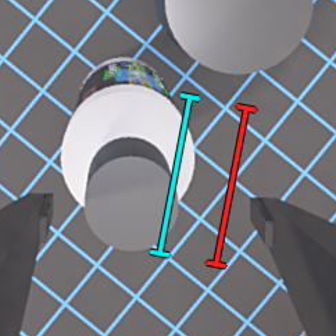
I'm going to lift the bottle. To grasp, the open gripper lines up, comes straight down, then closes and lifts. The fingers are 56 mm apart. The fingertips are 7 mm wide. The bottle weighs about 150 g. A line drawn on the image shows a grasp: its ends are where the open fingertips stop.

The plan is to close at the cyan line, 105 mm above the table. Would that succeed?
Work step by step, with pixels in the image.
Open fingertips: (159, 253) and (189, 97)
Way in: clear.
The fingers overlap it by 27 mm from their tips.
They meet a corner or a slope.
That's too steep for friction to hold.
Answer: No
